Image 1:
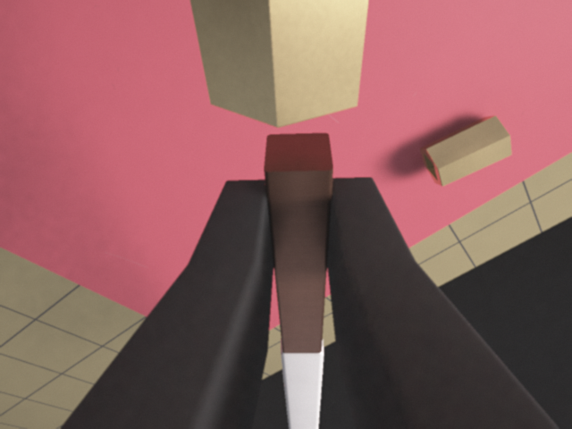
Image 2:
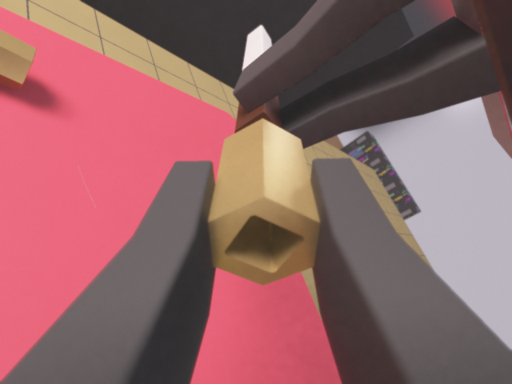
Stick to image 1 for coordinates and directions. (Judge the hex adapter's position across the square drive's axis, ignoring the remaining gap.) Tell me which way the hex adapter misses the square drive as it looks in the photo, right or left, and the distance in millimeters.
Left, 1.7 millimeters

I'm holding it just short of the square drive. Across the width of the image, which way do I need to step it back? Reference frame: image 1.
To the right.

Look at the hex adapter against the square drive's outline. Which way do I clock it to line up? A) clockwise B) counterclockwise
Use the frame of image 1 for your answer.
A

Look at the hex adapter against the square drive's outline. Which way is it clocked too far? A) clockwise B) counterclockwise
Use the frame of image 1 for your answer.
B
